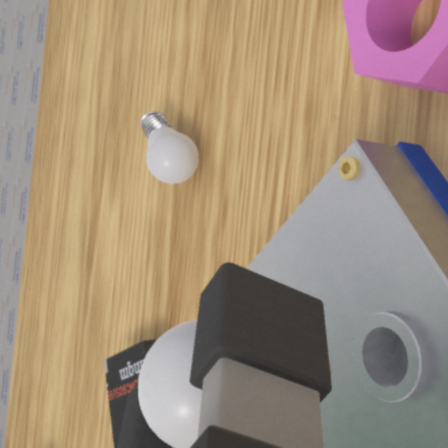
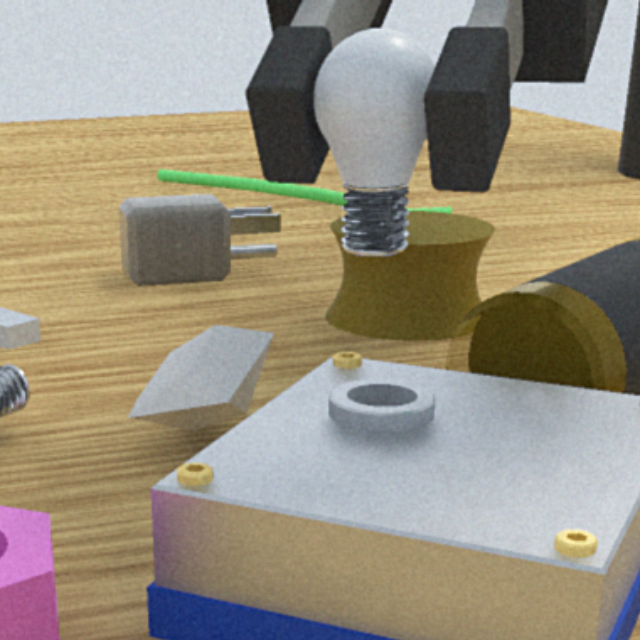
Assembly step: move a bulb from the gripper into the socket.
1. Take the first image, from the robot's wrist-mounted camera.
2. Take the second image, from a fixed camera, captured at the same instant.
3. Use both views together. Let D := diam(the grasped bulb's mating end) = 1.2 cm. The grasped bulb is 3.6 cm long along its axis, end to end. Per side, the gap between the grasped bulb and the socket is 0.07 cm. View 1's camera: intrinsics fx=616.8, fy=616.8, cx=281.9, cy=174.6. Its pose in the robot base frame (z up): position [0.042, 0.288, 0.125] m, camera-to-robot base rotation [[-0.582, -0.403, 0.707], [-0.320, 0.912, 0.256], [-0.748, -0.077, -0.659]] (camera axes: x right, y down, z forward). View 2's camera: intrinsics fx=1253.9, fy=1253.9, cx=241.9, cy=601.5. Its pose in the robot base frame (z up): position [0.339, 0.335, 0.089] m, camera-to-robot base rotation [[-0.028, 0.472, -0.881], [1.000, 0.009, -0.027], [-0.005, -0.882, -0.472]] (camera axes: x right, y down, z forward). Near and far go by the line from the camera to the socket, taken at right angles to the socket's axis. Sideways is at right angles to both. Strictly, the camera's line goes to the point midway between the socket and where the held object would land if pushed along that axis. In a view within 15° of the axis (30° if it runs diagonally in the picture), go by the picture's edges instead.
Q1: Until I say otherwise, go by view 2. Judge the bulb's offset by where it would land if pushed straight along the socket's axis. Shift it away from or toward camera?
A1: Toward
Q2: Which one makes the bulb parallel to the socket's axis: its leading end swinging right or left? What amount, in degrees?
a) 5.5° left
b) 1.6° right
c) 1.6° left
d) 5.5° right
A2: c
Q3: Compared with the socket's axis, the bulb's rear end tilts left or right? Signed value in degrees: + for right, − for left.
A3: -1.6
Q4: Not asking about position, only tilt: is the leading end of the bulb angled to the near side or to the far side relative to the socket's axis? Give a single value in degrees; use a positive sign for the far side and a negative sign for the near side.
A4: 2.8
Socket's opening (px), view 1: (384, 356)
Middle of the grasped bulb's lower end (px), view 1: (312, 372)
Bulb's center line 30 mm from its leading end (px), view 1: (180, 386)
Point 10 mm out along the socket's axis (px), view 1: (355, 362)
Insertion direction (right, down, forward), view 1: [0.75, 0.08, 0.66]
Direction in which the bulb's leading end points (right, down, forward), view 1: [0.76, 0.13, 0.63]
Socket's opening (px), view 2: (382, 395)
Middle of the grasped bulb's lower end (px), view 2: (374, 248)
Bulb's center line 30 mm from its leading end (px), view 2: (377, 69)
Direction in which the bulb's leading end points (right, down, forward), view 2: [0.04, 0.86, 0.51]
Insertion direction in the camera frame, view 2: [0.01, 0.88, 0.47]
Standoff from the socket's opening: 26.7 mm
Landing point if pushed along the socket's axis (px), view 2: (368, 389)
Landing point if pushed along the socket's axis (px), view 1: (397, 356)
